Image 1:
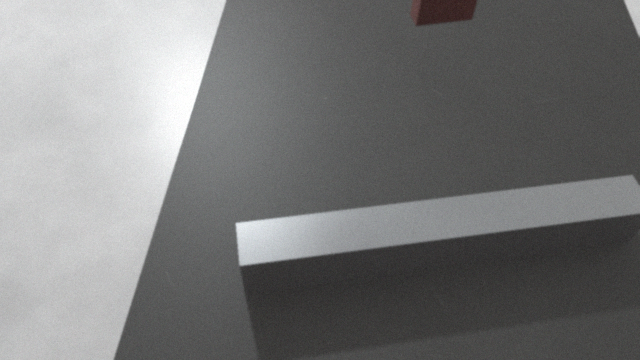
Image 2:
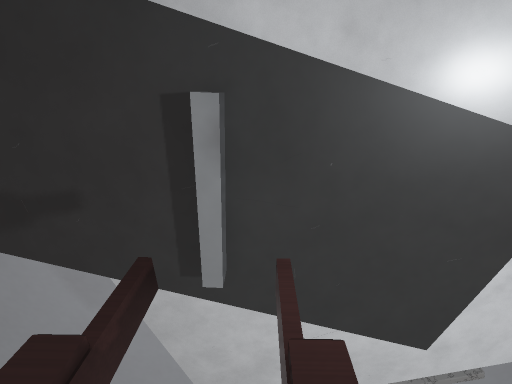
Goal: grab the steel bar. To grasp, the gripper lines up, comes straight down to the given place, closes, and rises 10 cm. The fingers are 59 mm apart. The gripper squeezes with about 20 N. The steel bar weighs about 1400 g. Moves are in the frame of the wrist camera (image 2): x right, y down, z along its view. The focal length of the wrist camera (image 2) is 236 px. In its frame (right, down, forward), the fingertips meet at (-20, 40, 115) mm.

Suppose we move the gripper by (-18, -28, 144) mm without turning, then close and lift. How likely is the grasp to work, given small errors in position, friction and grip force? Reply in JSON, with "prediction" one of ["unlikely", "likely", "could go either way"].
{"prediction": "likely"}

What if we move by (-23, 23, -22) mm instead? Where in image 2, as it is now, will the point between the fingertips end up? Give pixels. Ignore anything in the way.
(147, 351)

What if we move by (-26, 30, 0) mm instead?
(162, 335)

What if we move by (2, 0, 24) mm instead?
(225, 259)

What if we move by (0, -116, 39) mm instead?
(225, 75)

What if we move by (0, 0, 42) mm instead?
(226, 251)

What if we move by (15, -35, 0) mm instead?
(245, 200)

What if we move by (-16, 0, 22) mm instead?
(193, 260)

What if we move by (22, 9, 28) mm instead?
(258, 272)
